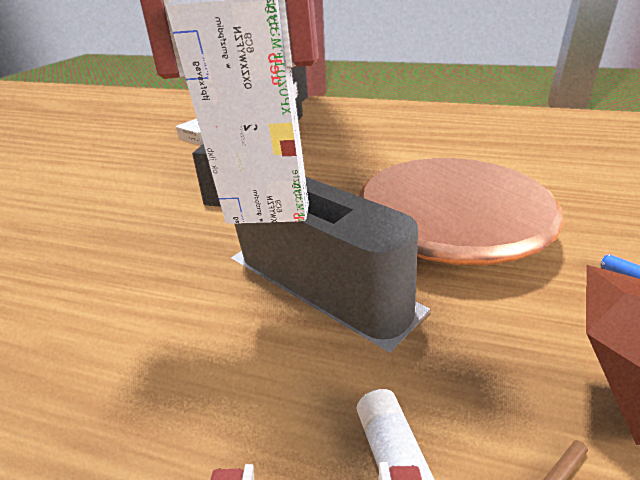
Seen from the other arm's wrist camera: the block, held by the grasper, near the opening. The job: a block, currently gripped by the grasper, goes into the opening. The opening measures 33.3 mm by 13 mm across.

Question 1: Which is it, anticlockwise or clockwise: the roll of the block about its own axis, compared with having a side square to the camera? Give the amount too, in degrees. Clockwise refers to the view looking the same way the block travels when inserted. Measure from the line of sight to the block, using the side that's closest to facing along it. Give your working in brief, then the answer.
Across its tip, its midline runs from (229, 215) to (307, 212)
Square to the camera, that would run from (228, 221) to (306, 206)
So it's rolled about 16° clockwise
=> 16 degrees clockwise

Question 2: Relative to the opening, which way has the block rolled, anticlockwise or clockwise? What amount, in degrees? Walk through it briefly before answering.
Across its tip, its midline runs from (229, 215) to (307, 212)
Matched to the opening, that would run from (242, 201) to (295, 227)
So it's rolled about 38° anticlockwise
=> 38 degrees anticlockwise

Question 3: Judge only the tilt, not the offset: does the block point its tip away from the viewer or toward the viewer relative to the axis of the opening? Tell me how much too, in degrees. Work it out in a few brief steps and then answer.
If it were straight, the block would be seen about 58° from end-on
It's seen about 57° from end-on
Its rear end leans 58 - 57 = 1° toward the viewer, so its tip points away from the viewer
=> 1 degree away

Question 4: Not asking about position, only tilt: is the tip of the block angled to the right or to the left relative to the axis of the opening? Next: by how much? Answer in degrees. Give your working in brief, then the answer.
Tip at (268, 213)
50 mm back along its center line: (243, 92)
If it were straight, that would be at (242, 92)
The difference has a component of 1.5 px to the right
At about 2.95 px/mm, that's 1.5 / 2.95 = 0.5 mm
Its rear end leans asin(0.5 / 50) = 1° that way, so its tip points to the left
=> 1 degree left

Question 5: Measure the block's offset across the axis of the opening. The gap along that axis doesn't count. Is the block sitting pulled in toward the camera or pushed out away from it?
Pulled in toward the camera, 11.3 mm.

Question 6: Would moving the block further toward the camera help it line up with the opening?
No

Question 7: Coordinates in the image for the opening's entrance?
(315, 204)

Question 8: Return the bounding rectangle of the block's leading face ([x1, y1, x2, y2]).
[225, 204, 308, 223]

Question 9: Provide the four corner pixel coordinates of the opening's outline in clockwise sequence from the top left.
(278, 200), (298, 187), (353, 209), (333, 224)

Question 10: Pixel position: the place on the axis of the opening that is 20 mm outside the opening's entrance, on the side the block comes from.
(309, 164)

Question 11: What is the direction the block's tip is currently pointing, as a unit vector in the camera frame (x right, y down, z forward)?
[0.08, 0.78, 0.62]

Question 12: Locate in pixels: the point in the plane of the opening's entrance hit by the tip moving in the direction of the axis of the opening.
(270, 226)
